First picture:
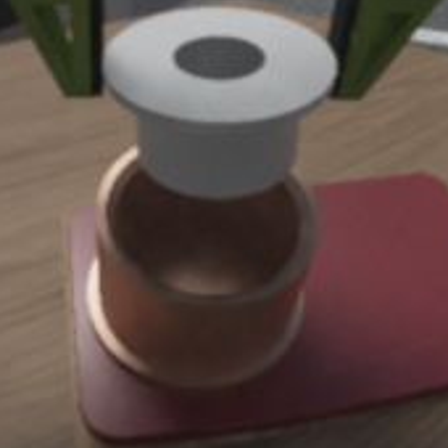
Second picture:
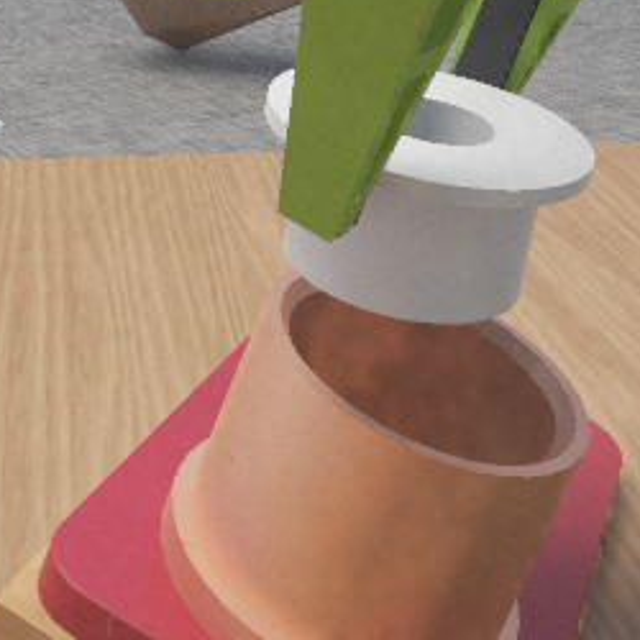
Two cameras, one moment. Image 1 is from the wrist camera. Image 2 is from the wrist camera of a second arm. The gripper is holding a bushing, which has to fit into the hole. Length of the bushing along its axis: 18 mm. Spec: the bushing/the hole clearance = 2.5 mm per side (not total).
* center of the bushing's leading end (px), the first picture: (217, 146)
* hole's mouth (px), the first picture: (209, 209)
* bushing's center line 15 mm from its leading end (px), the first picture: (219, 71)
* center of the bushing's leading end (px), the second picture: (401, 262)
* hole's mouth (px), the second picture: (428, 358)
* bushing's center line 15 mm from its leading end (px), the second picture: (426, 141)
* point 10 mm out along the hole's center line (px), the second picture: (461, 283)
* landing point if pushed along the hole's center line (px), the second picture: (376, 322)
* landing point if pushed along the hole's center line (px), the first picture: (212, 177)

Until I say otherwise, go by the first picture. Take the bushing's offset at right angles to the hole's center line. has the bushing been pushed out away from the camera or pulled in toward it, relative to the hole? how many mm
pushed out away from the camera, 7.5 mm

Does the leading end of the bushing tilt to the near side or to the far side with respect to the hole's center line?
near side

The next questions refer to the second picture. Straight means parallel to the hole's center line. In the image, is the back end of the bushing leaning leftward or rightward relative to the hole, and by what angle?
Leftward, 11°

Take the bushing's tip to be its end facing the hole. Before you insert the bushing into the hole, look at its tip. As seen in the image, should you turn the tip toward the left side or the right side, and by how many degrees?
The left side, 11 degrees

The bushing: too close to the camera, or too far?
Too far
